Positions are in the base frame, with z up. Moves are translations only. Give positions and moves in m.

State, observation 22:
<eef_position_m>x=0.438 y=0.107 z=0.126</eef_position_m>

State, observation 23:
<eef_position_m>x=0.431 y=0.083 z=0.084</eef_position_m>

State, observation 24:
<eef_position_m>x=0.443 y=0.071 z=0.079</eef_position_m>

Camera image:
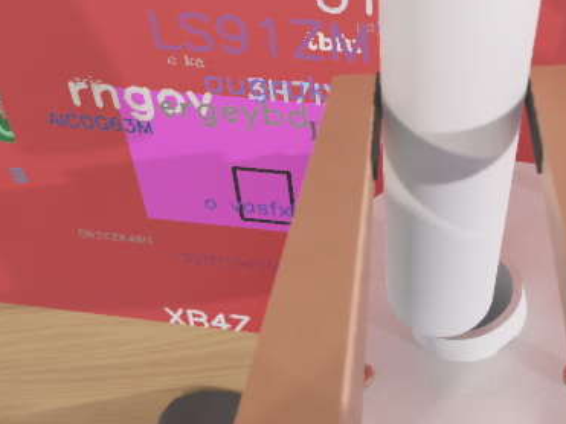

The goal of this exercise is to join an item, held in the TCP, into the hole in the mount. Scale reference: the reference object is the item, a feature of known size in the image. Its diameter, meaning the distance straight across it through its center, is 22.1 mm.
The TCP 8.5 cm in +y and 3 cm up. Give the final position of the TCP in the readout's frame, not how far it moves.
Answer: x=0.443 y=0.156 z=0.109

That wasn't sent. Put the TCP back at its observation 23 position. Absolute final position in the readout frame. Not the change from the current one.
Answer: x=0.431 y=0.083 z=0.084
